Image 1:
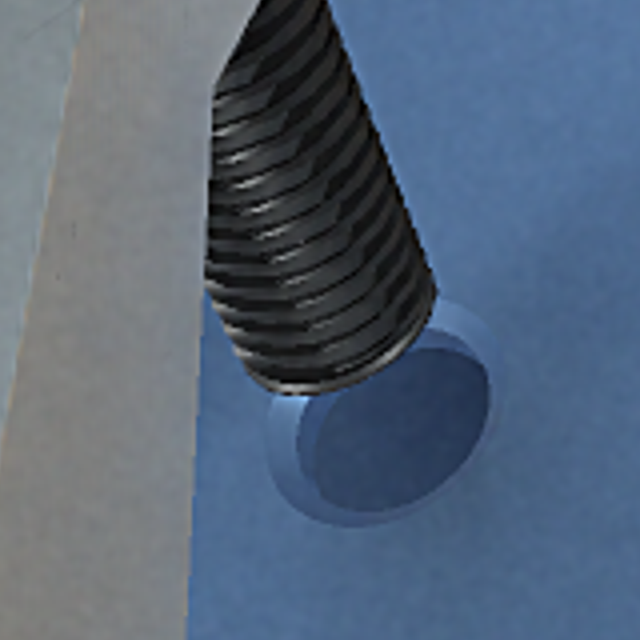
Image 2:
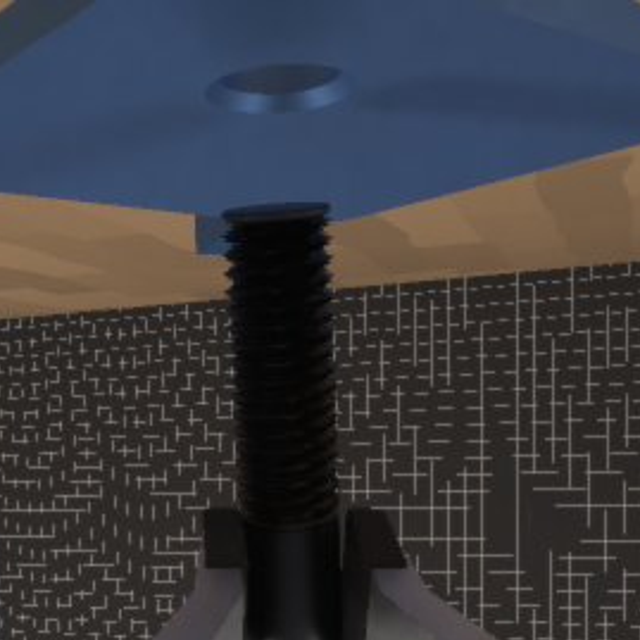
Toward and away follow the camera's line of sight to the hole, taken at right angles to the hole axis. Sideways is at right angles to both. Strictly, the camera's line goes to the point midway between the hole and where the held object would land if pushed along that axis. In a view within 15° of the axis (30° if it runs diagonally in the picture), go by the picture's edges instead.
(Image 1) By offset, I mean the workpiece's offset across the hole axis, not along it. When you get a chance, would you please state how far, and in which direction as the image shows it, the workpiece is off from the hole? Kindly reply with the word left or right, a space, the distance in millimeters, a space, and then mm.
right 1.0 mm

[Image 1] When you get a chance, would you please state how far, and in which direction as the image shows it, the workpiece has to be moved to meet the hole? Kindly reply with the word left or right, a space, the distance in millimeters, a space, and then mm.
left 1.0 mm

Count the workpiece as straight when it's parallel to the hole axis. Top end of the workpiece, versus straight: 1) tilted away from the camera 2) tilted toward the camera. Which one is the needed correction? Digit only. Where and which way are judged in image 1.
2

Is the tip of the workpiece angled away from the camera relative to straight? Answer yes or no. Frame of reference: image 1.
no

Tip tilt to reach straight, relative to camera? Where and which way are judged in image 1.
13° away from the camera.

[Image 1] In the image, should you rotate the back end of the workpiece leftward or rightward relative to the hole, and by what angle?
Leftward, 9°

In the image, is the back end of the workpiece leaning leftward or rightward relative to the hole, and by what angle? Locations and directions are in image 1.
Rightward, 9°

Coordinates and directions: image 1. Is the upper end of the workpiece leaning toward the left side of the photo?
No
